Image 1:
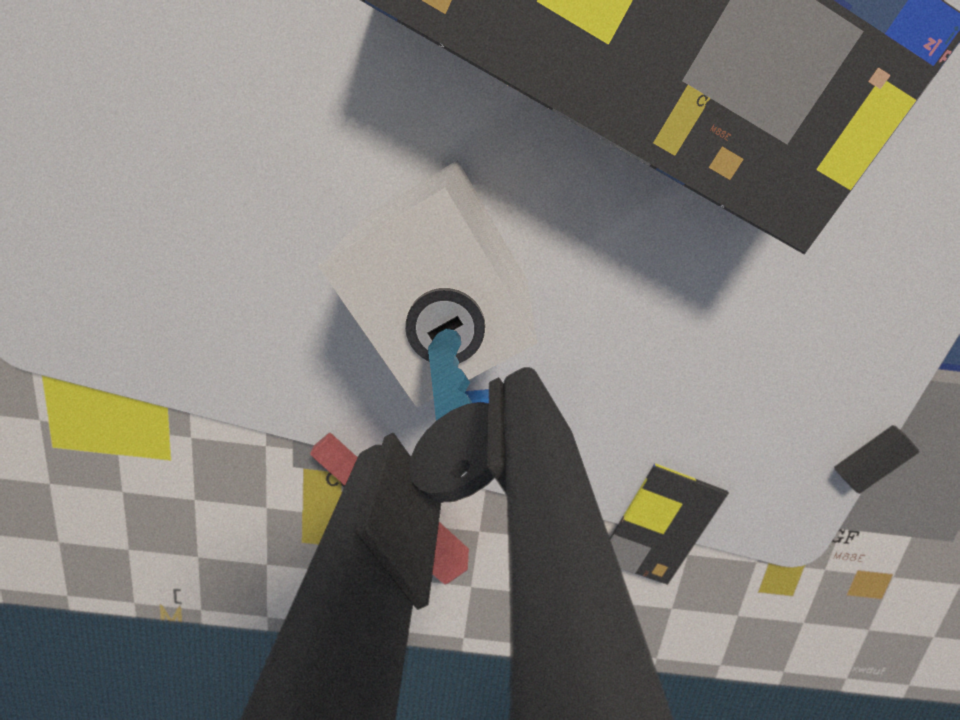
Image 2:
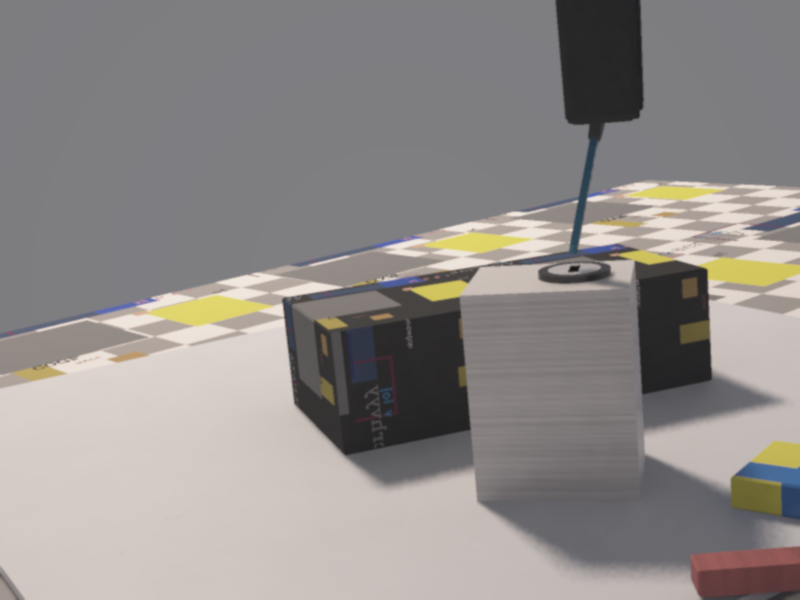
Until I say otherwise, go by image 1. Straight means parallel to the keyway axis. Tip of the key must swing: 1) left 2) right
2
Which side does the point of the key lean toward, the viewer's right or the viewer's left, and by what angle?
The viewer's left, 10.2°
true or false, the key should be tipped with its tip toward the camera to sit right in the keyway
false
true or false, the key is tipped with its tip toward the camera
true
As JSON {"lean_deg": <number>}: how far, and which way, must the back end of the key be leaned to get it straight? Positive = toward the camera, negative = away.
{"lean_deg": 9.8}
